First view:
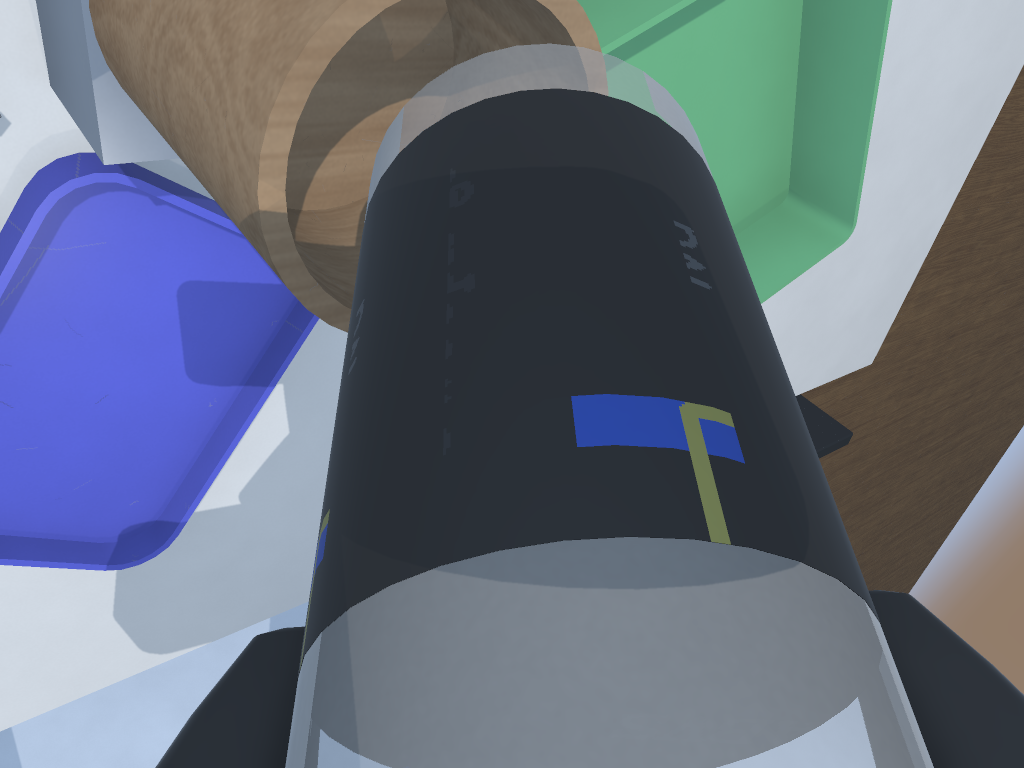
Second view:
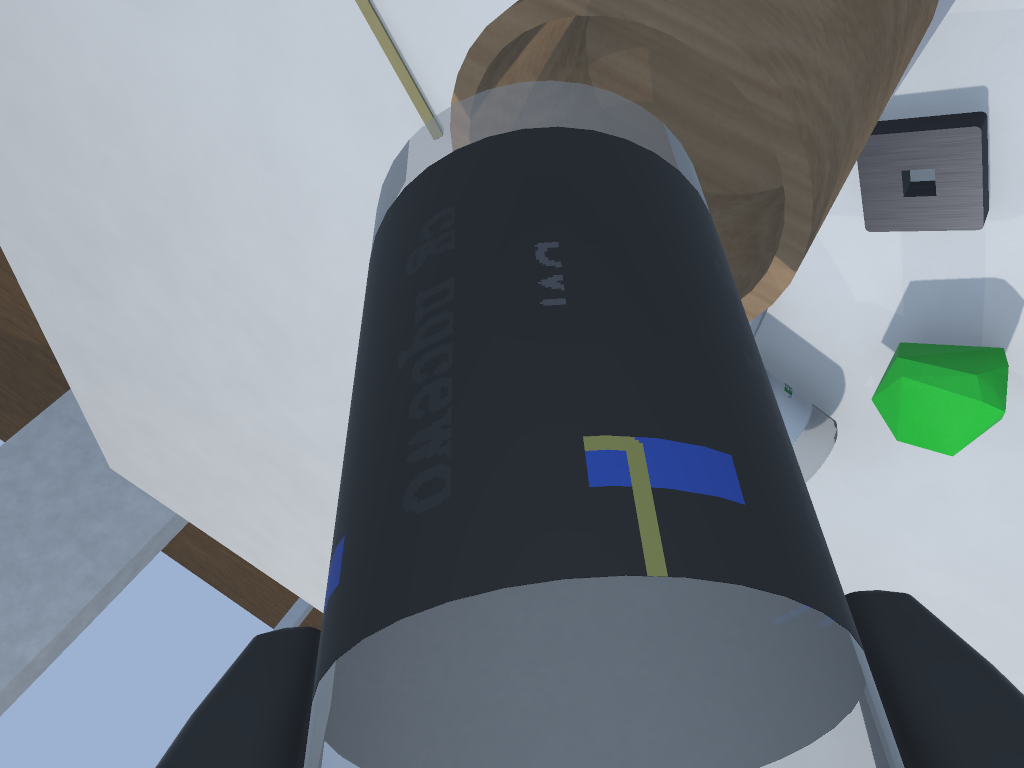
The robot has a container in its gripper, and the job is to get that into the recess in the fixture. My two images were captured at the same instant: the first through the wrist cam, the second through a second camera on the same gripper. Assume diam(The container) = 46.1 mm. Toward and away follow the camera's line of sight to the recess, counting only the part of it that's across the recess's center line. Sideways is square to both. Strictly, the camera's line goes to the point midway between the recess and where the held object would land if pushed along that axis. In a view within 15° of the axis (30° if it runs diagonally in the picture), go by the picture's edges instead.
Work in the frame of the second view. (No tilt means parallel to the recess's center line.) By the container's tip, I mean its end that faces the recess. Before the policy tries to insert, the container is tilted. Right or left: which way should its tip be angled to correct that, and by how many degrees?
Right, 26 degrees
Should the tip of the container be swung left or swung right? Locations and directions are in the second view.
It should be swung right.
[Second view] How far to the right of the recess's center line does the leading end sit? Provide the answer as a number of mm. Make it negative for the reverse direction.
-4.8
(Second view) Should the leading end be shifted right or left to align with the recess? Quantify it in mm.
right, 4.8 mm
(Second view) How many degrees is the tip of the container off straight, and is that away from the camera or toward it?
20°, away from the camera
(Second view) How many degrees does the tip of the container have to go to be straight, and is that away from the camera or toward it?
20°, toward the camera
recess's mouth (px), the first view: [452, 170]
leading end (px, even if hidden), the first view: [537, 199]
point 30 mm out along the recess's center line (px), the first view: [579, 267]
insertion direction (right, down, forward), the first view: [-0.57, -0.56, 0.60]
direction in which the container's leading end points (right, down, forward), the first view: [-0.04, -0.72, 0.69]
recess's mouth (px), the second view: [613, 189]
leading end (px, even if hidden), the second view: [538, 226]
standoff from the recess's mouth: 13.7 mm
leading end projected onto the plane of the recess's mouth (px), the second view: [582, 177]
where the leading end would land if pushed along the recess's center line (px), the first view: [483, 160]
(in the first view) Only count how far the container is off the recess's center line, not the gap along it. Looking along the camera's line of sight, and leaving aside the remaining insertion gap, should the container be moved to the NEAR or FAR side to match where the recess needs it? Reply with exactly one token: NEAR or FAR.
NEAR
